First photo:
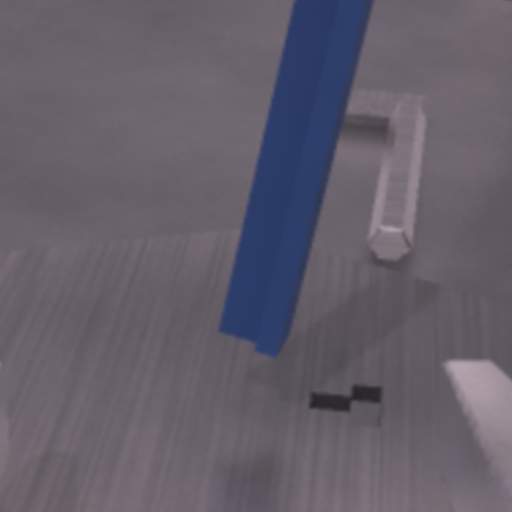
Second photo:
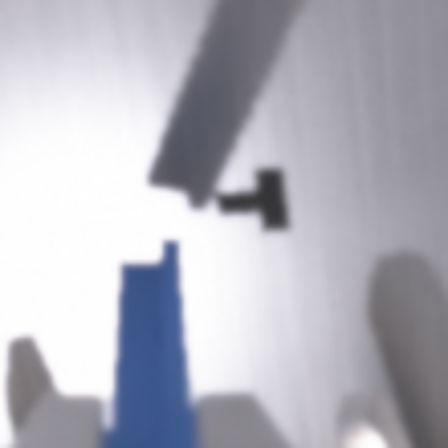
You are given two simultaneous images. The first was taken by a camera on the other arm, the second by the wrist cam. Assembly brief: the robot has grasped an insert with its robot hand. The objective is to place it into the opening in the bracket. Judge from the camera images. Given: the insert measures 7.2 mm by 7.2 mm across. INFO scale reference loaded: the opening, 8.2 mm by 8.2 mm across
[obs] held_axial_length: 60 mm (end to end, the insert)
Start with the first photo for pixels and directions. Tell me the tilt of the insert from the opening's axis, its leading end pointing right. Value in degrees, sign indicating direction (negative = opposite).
-9

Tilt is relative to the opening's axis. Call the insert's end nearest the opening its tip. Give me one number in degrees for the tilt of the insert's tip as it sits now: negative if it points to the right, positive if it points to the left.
+9°

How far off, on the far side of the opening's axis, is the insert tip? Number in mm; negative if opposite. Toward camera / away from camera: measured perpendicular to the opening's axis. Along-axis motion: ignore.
-2.1

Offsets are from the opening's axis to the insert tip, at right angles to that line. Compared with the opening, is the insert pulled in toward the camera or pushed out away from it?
Pulled in

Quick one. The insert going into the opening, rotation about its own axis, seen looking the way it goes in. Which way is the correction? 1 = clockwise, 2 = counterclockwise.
2

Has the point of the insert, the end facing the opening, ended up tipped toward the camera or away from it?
Toward the camera

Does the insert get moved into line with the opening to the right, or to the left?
right
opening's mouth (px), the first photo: [345, 403]
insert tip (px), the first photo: [251, 337]
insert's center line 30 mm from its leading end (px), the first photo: [315, 72]
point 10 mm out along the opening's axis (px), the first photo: [353, 330]
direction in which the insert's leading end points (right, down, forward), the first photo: [-0.21, 0.90, 0.38]
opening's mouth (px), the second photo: [251, 202]
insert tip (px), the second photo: [149, 268]
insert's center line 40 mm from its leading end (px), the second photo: [150, 405]
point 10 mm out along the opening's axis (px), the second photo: [245, 243]
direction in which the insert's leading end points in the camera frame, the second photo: [0.00, -0.36, 0.93]
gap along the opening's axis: 9.3 mm
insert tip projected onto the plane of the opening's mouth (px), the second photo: [159, 229]
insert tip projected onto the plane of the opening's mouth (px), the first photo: [247, 406]

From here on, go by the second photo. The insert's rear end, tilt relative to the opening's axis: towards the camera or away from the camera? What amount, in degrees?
towards, 13°

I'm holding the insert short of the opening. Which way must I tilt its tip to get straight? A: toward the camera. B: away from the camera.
A
